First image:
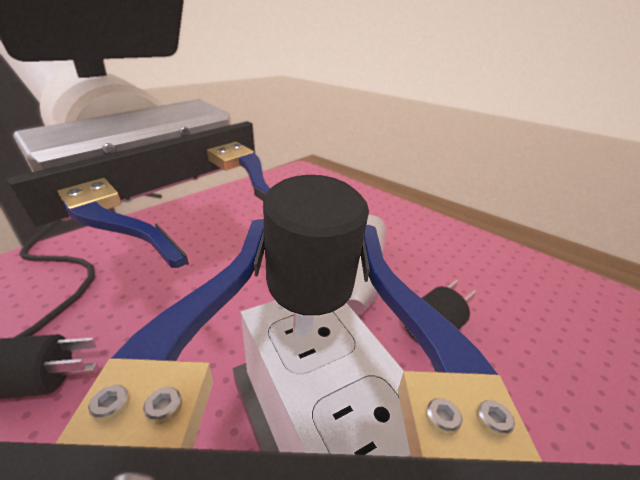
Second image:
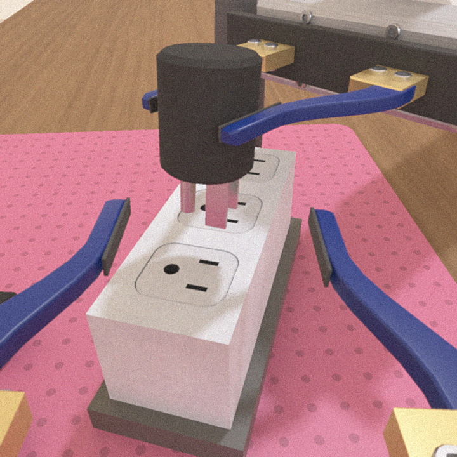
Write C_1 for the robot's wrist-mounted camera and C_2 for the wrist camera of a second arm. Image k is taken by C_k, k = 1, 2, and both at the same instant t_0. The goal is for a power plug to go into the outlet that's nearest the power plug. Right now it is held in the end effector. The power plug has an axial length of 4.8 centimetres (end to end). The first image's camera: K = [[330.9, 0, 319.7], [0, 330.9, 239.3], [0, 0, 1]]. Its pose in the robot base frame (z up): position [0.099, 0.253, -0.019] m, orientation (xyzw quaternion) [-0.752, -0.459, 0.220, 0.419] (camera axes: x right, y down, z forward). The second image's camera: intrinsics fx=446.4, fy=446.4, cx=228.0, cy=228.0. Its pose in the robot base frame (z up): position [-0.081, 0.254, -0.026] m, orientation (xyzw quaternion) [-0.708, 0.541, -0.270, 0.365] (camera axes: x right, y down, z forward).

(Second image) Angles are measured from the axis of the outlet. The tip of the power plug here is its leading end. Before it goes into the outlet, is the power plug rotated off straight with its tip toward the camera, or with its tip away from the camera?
It's rotated with its tip toward the camera.
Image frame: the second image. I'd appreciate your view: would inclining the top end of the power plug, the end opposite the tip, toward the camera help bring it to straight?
Yes
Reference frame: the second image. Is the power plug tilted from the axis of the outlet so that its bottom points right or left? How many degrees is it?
Left, 4°
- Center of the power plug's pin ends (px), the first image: x=307, y=314
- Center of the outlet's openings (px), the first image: x=311, y=336
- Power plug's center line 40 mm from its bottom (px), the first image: x=314, y=222
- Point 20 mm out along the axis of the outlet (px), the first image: x=313, y=300
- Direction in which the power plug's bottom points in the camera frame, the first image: [-0.07, 0.77, 0.64]
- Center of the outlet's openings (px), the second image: x=188, y=272
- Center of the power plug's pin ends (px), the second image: x=205, y=214
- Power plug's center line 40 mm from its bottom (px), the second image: x=209, y=81
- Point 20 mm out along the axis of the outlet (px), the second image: x=183, y=222
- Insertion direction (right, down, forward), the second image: [0.01, 0.81, 0.59]
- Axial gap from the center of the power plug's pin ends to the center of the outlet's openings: 20.3 mm
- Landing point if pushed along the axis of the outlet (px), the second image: x=208, y=264
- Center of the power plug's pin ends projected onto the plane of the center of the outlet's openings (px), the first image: x=305, y=352
